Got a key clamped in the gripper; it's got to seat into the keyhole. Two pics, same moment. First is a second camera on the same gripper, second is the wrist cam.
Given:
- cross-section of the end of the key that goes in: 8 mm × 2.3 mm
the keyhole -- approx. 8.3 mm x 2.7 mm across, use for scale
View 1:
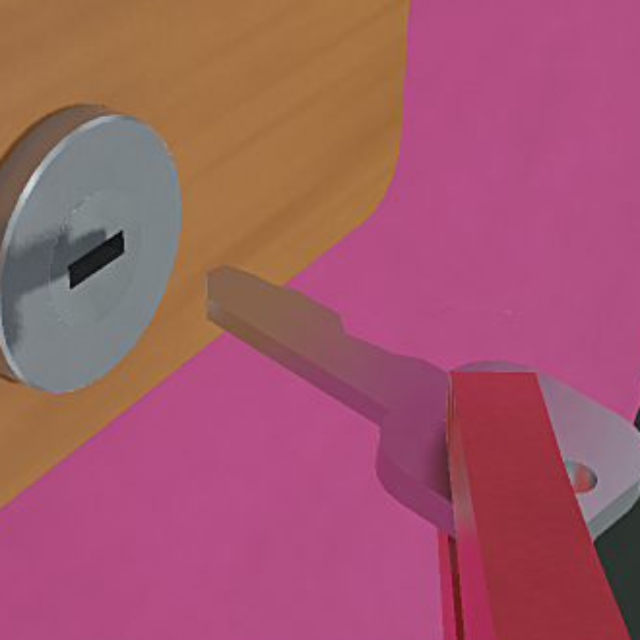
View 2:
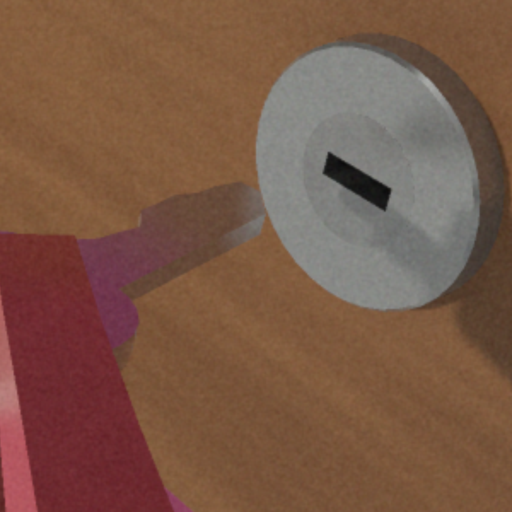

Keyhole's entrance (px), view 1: [96, 259]
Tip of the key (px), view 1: [214, 279]
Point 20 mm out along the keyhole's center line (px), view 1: [267, 325]
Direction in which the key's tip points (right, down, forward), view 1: [-0.73, -0.50, 0.46]
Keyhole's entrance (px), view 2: [356, 181]
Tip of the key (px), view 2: [247, 196]
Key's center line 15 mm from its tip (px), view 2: [151, 244]
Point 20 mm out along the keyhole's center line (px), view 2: [208, 240]
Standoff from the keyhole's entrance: 11 mm
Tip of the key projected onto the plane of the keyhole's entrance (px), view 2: [329, 164]
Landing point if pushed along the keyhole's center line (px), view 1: [119, 243]
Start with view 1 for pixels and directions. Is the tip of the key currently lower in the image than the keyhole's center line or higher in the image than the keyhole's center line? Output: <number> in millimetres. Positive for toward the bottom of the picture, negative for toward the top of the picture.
-2
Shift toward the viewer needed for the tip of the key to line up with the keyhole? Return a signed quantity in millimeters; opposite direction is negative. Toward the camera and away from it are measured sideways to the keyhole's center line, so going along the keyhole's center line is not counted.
3
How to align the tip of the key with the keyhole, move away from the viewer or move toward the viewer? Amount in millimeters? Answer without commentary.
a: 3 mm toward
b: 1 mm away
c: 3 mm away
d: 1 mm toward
a
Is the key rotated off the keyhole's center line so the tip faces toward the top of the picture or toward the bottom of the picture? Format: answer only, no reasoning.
Up
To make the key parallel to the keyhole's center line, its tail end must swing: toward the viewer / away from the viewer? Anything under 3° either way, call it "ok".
Away
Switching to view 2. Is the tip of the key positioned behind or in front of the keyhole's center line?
Behind
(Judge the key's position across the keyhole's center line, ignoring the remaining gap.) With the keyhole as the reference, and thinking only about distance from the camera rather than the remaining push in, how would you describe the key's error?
Further from the camera than the target
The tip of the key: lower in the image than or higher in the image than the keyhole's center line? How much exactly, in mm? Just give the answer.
3 mm higher
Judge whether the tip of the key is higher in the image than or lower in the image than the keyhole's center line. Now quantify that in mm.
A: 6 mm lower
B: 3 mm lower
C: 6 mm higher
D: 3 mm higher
D
